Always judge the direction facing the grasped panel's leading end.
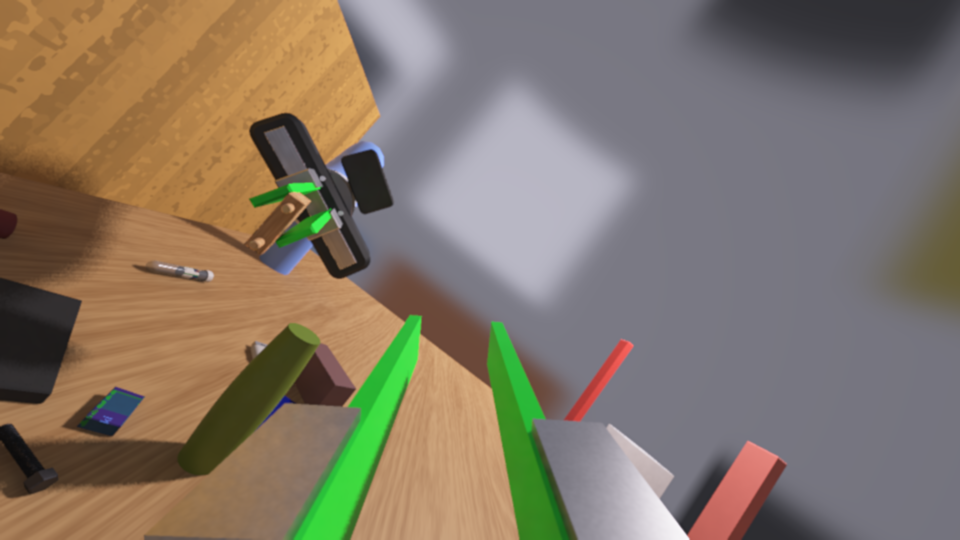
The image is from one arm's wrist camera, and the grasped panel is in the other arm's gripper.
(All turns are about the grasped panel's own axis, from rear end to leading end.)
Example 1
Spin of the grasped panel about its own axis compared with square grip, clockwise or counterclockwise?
counterclockwise
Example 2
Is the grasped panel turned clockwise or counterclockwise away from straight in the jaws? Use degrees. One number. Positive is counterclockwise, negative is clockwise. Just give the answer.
+26
